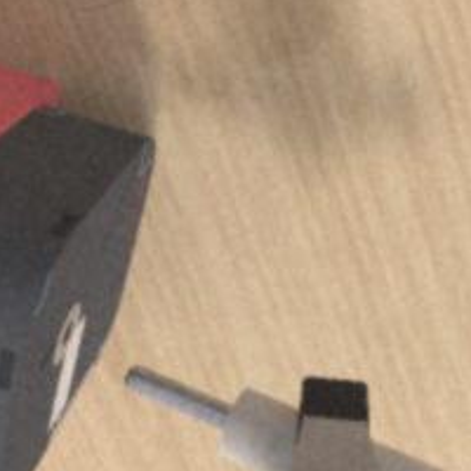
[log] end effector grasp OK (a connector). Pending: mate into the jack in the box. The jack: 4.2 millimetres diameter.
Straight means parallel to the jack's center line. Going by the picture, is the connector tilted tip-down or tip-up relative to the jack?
tip-up
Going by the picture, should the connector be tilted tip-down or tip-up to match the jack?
tip-down
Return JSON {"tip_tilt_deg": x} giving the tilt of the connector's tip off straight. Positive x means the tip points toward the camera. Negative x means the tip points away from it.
{"tip_tilt_deg": -13}
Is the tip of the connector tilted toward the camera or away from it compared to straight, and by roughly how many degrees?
Away from the camera, 13°
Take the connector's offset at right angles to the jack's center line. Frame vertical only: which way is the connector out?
Toward the bottom
